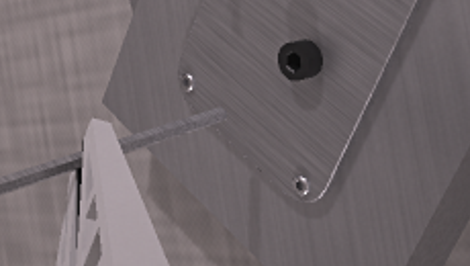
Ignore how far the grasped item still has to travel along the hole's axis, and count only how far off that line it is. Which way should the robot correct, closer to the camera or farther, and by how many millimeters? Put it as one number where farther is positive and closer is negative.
-21 mm

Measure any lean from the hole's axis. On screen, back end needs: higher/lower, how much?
Higher, 2°

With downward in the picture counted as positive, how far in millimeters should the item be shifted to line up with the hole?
-7 mm

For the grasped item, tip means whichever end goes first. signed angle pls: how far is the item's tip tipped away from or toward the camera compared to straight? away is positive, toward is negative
+2°

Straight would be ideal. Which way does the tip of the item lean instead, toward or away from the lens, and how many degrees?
Away from the lens, 2°

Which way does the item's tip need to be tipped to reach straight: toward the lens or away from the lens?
Toward the lens, by 2°.
